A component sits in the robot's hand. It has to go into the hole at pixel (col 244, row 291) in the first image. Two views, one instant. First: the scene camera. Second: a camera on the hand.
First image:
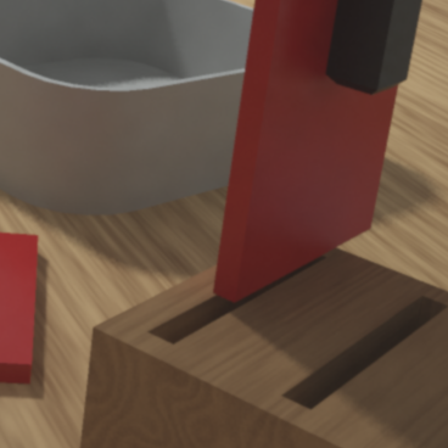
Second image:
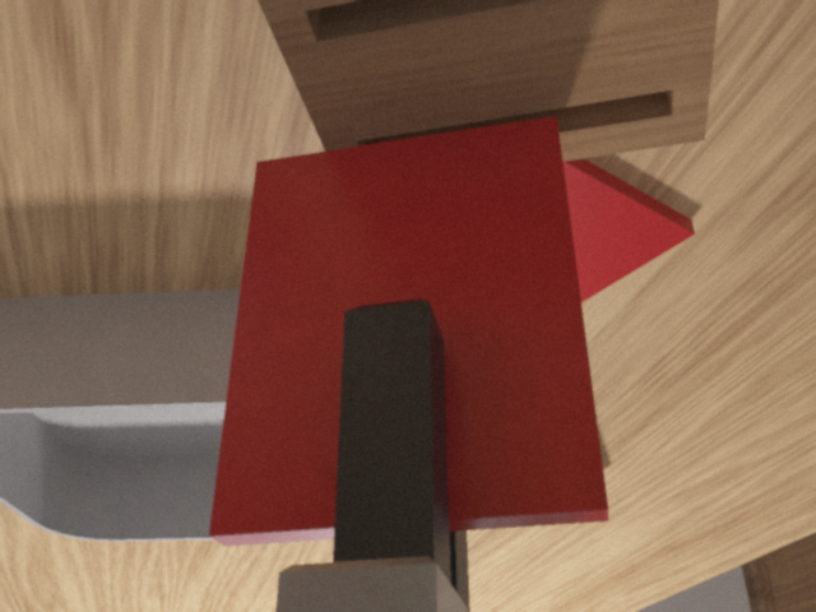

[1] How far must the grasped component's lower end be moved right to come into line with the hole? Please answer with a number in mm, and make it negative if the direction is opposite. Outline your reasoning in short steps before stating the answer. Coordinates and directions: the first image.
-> Leading end at [297, 259], hole at [244, 291]
Gap along the axis ≈ 1.3 mm
Pushed straight in, it lands at [296, 264]
Its miss has a component of 47.0 px right
Scale that way ≈ 5.06 px/mm
Offset = 47.0 / 5.06 = 9.3 mm
Answer: -9.3
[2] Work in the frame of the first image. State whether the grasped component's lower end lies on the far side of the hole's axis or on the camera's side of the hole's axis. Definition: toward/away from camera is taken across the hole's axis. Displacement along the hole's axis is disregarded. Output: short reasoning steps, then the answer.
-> The first image: leading end at [297, 259], hole at [244, 291]
The second image: leading end at [405, 148], hole at [511, 128]
Let g be the gap along the axis, d the offset away from the first image's camera, and s the offset to the right in the first image
s ≈ 9.3 mm
In the first image it looks 8.2 mm out along the axis: 0.9 g + 0.44 d - 0.01 s = 8.2
In the second image it looks -18.7 mm across the axis (right is positive): -0.85 d - 0.52 s = -18.7
Solving: g = 1.2 mm, d = 16.3 mm
Answer: far side
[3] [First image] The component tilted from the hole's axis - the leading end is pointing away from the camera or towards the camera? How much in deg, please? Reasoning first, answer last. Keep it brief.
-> If it were straight, the component would be seen about 66° from end-on
It's seen about 66° from end-on
Its tail end leans 66 - 66 = 0°
Answer: 0°
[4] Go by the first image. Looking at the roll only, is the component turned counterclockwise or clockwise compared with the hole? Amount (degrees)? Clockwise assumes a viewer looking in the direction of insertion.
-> clockwise, 1°
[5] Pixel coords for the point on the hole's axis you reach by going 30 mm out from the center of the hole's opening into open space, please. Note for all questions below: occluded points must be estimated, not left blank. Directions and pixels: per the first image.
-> [268, 145]
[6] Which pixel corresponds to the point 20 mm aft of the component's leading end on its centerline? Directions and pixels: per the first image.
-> [313, 167]
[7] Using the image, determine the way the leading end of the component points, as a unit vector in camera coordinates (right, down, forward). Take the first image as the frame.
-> [-0.13, 0.92, 0.37]
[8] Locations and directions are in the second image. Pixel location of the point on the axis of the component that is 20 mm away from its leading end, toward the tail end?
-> [404, 240]
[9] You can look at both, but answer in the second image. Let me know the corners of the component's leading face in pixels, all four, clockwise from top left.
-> [256, 160], [556, 115], [558, 135], [266, 179]
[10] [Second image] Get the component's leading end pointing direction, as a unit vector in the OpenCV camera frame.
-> [0.00, -0.85, 0.53]
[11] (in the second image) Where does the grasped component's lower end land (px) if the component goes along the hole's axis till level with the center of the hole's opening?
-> [405, 143]
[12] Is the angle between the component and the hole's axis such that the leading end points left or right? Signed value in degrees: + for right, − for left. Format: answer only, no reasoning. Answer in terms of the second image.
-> 0
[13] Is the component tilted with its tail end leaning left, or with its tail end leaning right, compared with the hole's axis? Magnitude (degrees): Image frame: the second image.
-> 0°
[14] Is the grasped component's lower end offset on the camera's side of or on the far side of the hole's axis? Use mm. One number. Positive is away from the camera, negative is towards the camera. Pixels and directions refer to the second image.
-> 2.2
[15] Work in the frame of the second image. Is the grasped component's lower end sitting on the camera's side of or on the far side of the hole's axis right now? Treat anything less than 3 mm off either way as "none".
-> none
